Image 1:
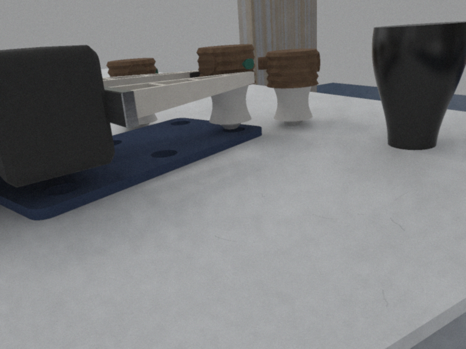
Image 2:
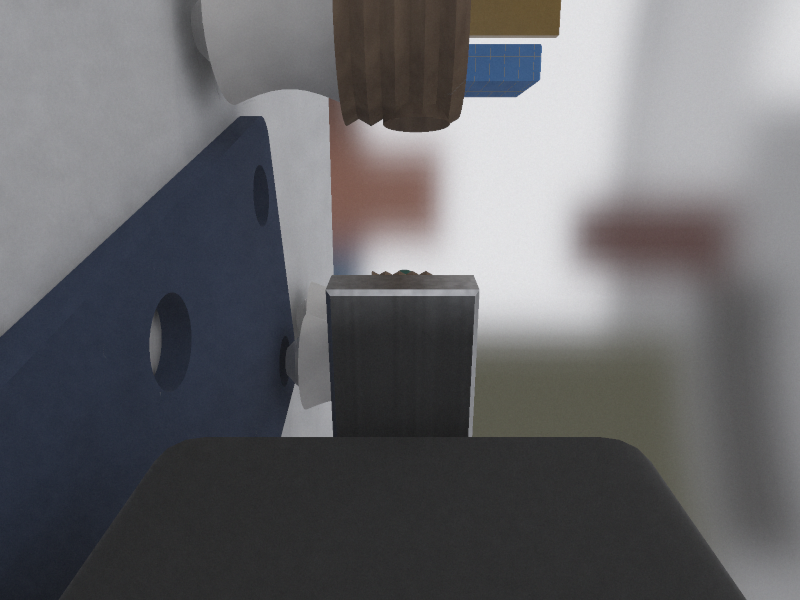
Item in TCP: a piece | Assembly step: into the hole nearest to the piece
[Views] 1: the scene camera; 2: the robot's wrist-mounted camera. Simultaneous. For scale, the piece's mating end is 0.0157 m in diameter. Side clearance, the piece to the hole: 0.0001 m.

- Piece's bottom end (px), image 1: (230, 127)
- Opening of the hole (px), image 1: (233, 129)
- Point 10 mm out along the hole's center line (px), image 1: (232, 115)
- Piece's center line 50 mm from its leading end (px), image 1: (225, 53)
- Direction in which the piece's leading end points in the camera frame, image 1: [0.07, 0.94, 0.34]
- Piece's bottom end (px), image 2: (288, 361)
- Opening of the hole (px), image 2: (285, 361)
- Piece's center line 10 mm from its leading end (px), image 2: (320, 361)
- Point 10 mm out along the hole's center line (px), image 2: (317, 361)
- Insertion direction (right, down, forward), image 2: [-1.00, 0.00, 0.00]
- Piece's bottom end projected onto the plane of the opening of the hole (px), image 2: (283, 361)
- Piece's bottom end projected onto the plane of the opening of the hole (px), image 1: (231, 129)
